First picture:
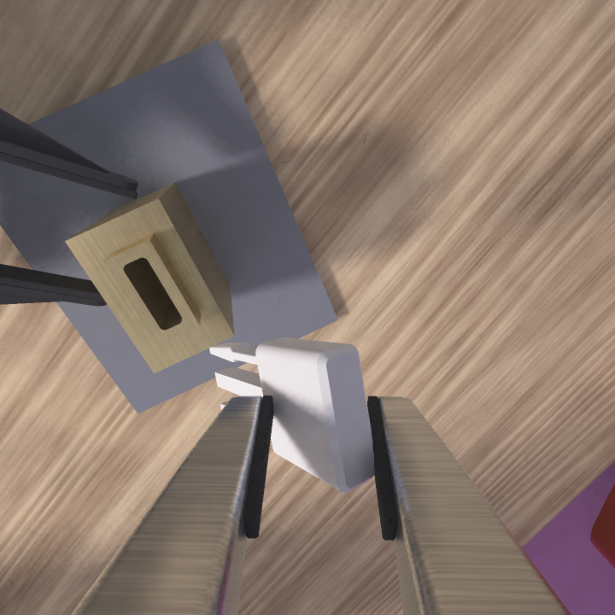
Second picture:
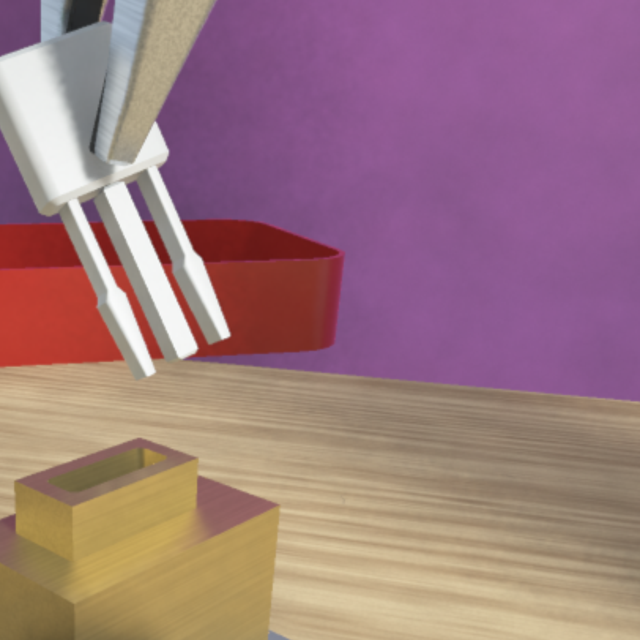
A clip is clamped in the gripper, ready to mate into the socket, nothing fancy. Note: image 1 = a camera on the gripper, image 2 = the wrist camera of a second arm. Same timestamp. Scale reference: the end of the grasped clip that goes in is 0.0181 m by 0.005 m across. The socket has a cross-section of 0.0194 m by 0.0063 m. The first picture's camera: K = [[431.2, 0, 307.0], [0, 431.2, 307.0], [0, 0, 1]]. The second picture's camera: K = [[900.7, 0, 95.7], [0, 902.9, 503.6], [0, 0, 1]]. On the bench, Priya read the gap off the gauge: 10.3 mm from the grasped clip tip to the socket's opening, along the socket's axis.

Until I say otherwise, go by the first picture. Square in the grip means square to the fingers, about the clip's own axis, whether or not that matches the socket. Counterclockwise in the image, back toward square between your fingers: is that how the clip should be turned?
No
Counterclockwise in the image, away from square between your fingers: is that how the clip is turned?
Yes
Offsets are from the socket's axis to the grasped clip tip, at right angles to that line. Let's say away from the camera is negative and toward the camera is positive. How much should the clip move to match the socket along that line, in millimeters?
+15 mm
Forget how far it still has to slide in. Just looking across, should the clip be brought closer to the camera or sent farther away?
closer
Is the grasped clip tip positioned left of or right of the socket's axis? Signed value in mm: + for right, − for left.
20
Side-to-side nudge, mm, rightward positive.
-20 mm
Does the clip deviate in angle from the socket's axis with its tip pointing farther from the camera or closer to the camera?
farther
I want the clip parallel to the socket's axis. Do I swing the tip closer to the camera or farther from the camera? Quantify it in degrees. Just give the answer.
24 degrees closer
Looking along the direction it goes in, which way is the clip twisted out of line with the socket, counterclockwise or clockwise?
It's twisted 20° clockwise out of line.
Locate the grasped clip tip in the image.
[224, 376]
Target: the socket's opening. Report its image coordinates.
[153, 295]
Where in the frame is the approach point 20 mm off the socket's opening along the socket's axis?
[140, 326]
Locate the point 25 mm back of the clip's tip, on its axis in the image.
[271, 391]
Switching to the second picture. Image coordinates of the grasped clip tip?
[183, 358]
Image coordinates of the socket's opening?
[109, 468]
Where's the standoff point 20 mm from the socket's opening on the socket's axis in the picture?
[110, 330]
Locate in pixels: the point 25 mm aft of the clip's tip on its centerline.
[117, 211]
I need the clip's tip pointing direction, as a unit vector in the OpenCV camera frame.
[0.43, 0.89, 0.14]
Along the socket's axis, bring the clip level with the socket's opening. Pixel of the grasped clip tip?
[180, 418]
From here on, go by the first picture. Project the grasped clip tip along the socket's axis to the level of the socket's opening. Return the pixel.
[224, 357]
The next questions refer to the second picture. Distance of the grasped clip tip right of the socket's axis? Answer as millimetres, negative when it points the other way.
11
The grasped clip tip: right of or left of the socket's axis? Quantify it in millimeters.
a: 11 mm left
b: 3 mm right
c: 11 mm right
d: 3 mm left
c
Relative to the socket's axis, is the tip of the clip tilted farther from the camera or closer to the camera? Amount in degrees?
14 degrees closer
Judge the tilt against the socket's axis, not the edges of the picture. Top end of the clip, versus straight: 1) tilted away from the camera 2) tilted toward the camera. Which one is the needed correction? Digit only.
2
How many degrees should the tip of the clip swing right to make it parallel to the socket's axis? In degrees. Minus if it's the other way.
-26
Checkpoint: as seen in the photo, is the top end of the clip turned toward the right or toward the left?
left
